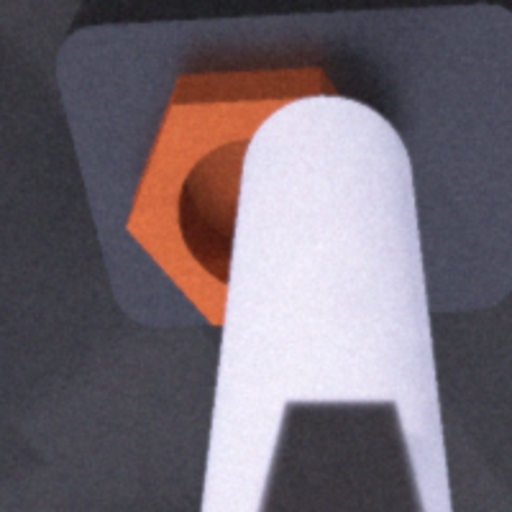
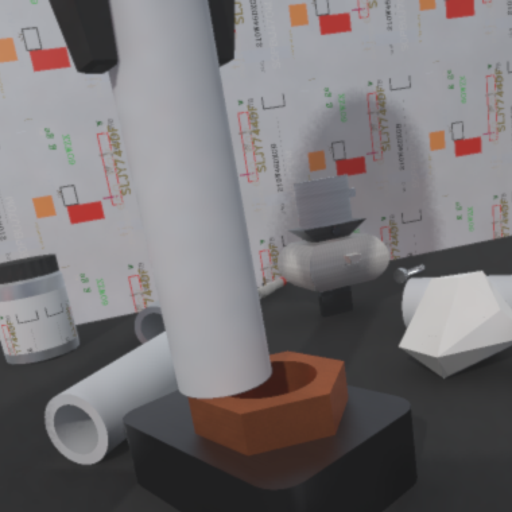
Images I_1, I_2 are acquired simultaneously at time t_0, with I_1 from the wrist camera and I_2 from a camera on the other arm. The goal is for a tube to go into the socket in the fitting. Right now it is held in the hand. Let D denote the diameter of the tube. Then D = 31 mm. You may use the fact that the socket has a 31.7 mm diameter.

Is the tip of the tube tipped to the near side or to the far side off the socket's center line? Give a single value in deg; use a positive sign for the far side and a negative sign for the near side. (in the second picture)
0.4
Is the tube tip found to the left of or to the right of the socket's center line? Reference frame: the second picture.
Left
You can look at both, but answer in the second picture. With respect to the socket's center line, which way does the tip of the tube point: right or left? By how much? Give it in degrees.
0.7 degrees right
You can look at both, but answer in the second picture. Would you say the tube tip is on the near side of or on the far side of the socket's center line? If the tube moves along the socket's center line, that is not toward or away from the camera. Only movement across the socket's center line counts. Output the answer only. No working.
Far side
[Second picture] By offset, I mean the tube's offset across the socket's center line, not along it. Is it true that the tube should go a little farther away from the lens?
No
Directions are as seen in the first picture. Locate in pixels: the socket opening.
(262, 220)
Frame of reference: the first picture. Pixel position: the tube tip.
(327, 182)
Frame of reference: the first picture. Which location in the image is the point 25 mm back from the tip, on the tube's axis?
(327, 251)
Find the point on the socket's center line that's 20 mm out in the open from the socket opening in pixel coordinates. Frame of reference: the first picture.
(257, 277)
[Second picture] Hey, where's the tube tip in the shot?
(225, 378)
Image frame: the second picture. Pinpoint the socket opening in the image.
(267, 378)
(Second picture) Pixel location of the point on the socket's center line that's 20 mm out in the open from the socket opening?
(257, 318)
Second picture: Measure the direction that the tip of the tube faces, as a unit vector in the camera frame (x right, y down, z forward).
[0.18, 0.95, 0.25]
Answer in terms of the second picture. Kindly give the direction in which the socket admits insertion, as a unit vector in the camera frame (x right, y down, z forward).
[0.16, 0.96, 0.24]
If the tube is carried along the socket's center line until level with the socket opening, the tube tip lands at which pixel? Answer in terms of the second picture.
(225, 379)
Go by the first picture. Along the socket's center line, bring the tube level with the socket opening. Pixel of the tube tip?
(327, 181)
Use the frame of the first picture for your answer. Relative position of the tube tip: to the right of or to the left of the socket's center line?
Right
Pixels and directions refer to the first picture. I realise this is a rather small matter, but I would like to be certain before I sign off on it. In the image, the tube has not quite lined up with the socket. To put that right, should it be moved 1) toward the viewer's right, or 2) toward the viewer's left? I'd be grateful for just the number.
2
